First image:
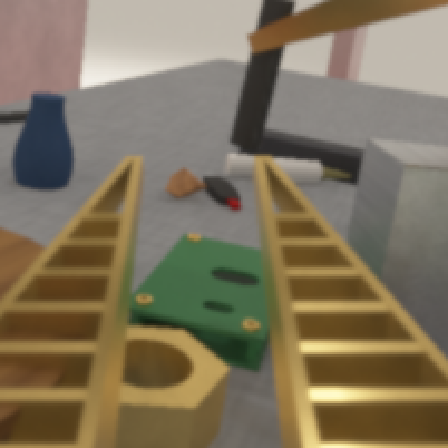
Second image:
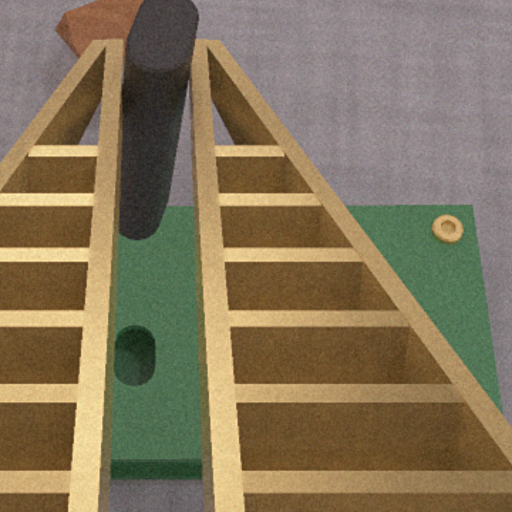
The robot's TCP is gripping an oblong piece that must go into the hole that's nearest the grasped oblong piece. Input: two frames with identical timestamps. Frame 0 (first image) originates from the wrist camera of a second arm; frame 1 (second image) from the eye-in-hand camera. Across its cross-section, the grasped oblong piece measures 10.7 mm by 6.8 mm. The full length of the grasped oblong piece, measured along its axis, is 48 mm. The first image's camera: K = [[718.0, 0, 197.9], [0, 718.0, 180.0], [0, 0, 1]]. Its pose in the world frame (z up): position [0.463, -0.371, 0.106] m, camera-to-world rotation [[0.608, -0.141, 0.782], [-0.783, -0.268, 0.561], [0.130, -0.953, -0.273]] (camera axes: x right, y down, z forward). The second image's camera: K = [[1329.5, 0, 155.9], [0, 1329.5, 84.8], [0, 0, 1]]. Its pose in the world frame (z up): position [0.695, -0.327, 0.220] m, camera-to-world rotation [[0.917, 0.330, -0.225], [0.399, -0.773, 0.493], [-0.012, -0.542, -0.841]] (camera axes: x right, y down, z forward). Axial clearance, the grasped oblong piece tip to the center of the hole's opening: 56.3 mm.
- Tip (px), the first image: [244, 146]
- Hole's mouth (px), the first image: [218, 306]
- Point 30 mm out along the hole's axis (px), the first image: [231, 224]
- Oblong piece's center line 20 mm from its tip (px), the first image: [258, 86]
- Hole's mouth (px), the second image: [134, 355]
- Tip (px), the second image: [140, 206]
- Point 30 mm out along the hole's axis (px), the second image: [129, 284]
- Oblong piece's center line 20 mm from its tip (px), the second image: [148, 143]
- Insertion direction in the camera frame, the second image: [0.01, 0.54, 0.84]
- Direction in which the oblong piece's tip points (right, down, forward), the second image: [-0.06, 0.48, 0.88]
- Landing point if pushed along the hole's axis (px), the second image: [147, 355]
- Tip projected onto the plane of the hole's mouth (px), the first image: [220, 304]
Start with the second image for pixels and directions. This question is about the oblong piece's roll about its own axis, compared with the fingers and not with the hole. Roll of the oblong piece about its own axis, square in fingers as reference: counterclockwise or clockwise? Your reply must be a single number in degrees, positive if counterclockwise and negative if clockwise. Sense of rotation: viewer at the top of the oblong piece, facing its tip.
-18
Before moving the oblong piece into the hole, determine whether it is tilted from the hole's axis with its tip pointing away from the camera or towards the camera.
Away
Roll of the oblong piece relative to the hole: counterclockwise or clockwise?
Clockwise
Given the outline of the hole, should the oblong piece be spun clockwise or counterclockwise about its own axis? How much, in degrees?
18 degrees counterclockwise
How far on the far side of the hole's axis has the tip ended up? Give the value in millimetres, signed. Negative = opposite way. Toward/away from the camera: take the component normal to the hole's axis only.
0
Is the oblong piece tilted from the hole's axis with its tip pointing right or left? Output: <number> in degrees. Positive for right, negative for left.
-4
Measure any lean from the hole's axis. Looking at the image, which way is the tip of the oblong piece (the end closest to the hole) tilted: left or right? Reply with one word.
left
